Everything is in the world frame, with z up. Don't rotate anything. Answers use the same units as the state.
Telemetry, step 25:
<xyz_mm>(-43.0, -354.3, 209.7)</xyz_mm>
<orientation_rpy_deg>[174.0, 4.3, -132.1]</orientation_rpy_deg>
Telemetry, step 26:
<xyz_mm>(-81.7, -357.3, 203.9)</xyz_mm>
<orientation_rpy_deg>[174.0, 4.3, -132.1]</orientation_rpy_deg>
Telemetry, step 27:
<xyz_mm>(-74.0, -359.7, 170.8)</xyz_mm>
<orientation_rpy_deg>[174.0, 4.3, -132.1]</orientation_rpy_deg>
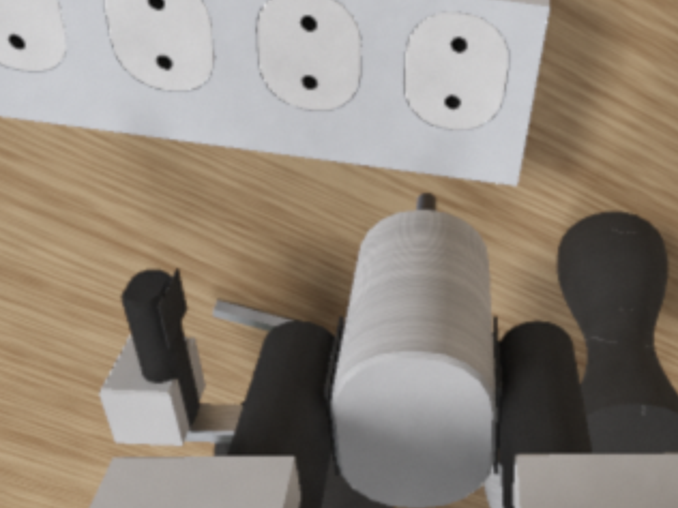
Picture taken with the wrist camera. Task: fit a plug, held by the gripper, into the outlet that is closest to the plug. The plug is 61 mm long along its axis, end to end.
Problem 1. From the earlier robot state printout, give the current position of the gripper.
(-74.0, -359.7, 170.8)
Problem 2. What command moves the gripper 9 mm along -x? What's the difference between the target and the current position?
(-9.0, 0.0, 0.0)
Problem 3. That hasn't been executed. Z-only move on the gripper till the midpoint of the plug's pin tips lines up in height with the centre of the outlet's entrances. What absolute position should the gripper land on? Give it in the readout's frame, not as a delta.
(-74.0, -359.7, 91.2)
